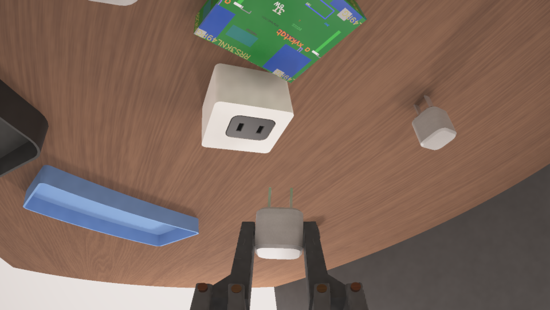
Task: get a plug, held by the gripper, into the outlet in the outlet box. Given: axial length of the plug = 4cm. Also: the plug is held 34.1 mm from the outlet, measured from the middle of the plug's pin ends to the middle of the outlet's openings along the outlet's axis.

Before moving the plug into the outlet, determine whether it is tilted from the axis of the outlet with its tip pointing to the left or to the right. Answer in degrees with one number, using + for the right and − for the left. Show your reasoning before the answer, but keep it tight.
Tip at (280, 189)
30 mm back along its center line: (279, 237)
If it were straight, that would be at (287, 237)
The difference has a component of 8.4 px to the left
At about 1.78 px/mm, that's 8.4 / 1.78 = 4.7 mm
Its rear end leans asin(4.7 / 30) = 9° that way, so its tip points to the right
So: 9
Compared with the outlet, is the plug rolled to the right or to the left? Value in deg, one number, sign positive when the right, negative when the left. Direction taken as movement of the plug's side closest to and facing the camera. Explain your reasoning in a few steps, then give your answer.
Across its tip, its midline runs from (268, 189) to (292, 189)
Matched to the outlet, that would run from (269, 187) to (291, 191)
So it's rolled about 22° to the left
So: -22
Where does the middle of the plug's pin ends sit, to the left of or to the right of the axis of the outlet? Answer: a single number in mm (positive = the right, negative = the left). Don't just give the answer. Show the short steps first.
Tip at (280, 189), outlet at (250, 128)
Gap along the axis ≈ 34.1 mm
Pushed straight in, it lands at (274, 142)
Its miss has a component of 22.1 px to the right
Scale that way ≈ 1.58 px/mm
Offset = 22.1 / 1.58 = 14.0 mm
So: 14.0
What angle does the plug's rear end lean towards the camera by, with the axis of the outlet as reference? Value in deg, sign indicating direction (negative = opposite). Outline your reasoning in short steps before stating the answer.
Tip at (280, 189)
30 mm back along its center line: (279, 237)
If it were straight, that would be at (287, 237)
The difference has a component of 0.6 px nearer to the camera
At about 0.47 px/mm, that's 0.6 / 0.47 = 1.3 mm
Its rear end leans asin(1.3 / 30) = 2° that way, so its tip points further from the camera
So: 2
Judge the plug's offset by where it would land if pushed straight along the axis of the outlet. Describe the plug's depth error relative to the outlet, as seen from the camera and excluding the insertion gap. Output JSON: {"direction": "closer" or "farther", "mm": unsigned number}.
{"direction": "farther", "mm": 18.4}
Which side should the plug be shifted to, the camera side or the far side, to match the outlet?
The camera side, 18.4 mm.
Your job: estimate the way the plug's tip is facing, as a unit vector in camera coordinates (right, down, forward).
[0.04, -0.84, 0.55]
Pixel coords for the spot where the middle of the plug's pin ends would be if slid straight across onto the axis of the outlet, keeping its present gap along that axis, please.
(254, 178)
